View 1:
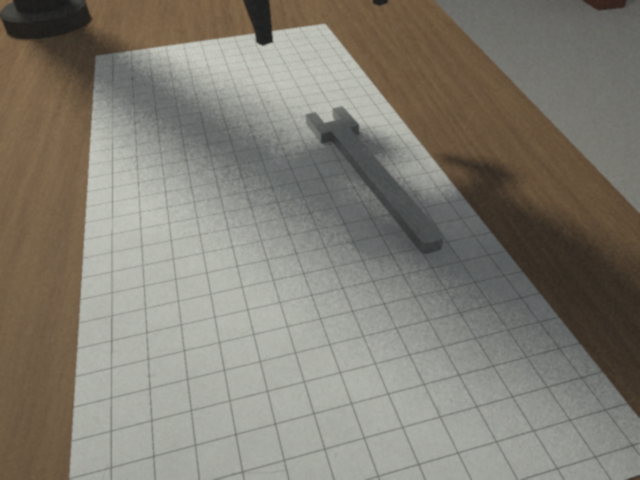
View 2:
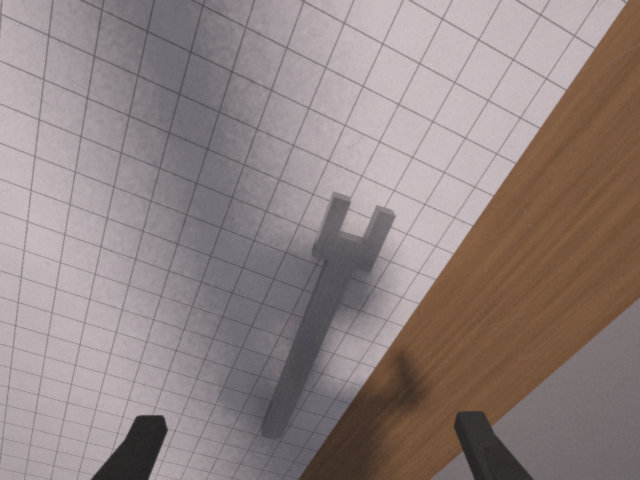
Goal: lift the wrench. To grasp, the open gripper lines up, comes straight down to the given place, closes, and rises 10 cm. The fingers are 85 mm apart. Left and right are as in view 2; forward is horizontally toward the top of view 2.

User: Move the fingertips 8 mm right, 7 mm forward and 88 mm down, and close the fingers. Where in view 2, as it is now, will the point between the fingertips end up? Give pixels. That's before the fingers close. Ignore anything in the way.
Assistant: (326, 257)

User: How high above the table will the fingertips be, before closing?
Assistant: 4 mm

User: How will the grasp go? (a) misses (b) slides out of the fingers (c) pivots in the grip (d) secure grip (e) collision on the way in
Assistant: d

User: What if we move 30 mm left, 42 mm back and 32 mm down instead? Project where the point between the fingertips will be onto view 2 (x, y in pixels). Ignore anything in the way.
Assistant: (241, 422)
